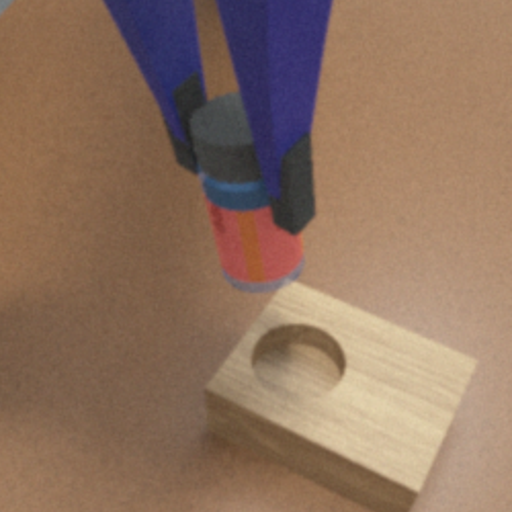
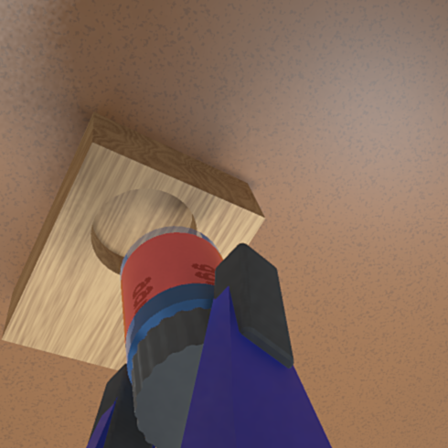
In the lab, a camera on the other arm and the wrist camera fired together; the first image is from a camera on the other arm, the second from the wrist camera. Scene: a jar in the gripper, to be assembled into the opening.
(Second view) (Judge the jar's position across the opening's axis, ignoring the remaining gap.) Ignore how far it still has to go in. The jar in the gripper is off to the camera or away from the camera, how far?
To the camera, 14.3 mm.
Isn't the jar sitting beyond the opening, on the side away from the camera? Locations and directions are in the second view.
No
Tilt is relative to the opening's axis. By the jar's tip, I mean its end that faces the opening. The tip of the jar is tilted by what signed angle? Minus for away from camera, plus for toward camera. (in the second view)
-9°
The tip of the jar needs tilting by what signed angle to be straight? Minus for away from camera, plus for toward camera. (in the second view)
+9°
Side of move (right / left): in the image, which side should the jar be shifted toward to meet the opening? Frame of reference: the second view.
Left
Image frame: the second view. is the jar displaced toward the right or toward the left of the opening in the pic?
toward the right
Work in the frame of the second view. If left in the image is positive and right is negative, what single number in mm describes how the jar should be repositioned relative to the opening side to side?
+6.6 mm
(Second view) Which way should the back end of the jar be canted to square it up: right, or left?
It should be canted left.
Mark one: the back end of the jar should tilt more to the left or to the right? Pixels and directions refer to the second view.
left
